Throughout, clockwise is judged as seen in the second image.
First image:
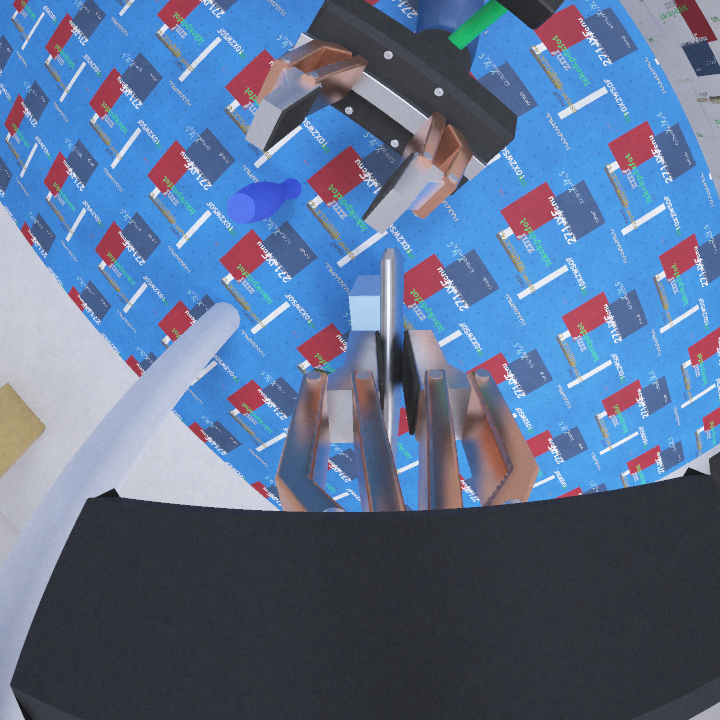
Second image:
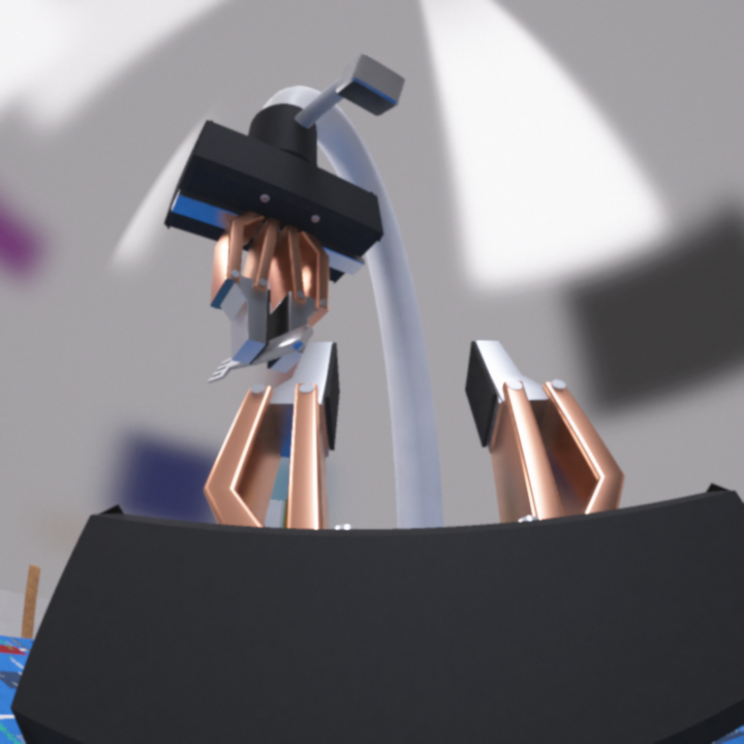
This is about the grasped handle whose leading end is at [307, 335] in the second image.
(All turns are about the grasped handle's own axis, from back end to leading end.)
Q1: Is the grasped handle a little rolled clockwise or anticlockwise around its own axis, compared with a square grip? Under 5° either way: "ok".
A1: Clockwise
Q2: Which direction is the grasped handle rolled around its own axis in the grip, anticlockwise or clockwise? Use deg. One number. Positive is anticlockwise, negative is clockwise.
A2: -28
